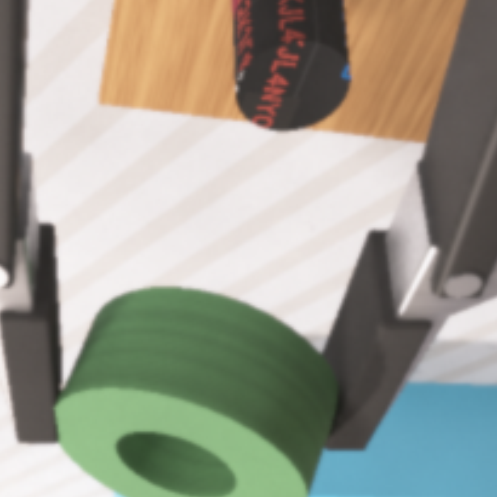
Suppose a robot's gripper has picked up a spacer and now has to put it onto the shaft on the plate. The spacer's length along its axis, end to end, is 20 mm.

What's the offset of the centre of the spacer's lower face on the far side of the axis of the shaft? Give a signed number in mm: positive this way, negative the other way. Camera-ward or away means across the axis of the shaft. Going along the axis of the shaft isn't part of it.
10
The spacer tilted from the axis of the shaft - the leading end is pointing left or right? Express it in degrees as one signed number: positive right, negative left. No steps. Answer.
18.6
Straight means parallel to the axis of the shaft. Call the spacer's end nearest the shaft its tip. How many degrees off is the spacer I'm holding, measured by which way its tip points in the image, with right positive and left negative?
18.6°
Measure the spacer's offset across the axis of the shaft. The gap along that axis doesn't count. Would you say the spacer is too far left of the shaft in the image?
Yes
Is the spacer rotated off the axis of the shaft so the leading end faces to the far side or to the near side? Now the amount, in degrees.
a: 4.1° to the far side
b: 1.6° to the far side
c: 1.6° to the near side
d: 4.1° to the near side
a
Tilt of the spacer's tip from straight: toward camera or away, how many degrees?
Away, 4.1°
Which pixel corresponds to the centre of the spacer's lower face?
x=211, y=370
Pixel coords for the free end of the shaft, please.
x=292, y=89
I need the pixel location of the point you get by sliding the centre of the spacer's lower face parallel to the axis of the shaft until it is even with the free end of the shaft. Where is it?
x=206, y=139
